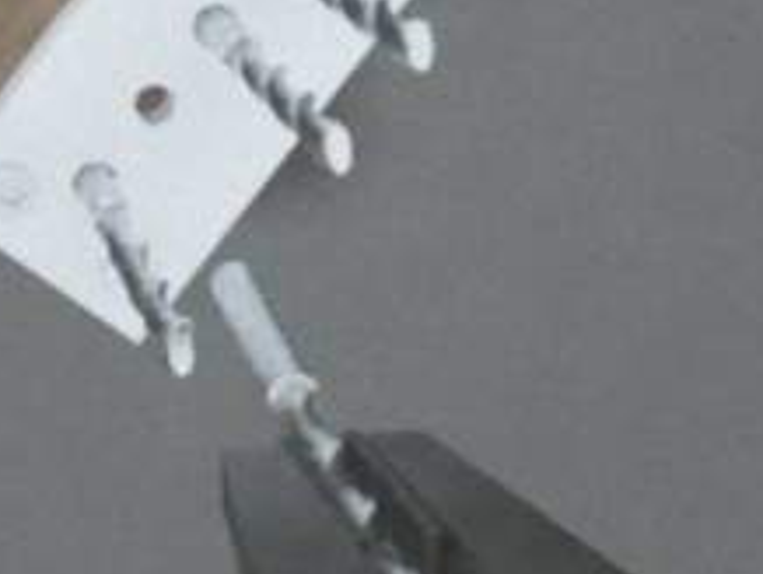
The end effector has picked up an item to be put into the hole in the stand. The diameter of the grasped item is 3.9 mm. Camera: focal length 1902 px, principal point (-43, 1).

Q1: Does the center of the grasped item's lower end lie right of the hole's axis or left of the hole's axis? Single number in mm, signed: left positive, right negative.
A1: -4

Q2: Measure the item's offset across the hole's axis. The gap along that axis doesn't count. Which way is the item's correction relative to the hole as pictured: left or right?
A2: Left

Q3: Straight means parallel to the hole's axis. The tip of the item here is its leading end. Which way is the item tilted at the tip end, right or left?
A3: Right

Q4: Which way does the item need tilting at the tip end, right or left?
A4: Left

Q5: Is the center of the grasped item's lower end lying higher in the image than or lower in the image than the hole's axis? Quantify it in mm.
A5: Lower, 11 mm

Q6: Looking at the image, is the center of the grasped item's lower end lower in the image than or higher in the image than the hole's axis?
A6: Lower
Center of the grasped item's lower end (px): (232, 281)
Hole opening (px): (155, 105)
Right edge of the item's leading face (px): (253, 281)
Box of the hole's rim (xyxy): [134, 84, 176, 126]
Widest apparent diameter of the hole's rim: 42 px
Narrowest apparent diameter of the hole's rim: 40 px
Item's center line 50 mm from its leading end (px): (366, 534)
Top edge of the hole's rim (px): (155, 84)
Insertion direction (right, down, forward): [-0.07, -0.19, 0.98]
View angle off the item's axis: 21°
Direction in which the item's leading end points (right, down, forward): [-0.03, -0.19, 0.98]
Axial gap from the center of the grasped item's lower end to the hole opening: 20 mm
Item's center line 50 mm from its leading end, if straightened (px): (396, 537)
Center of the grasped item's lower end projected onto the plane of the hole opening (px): (189, 214)
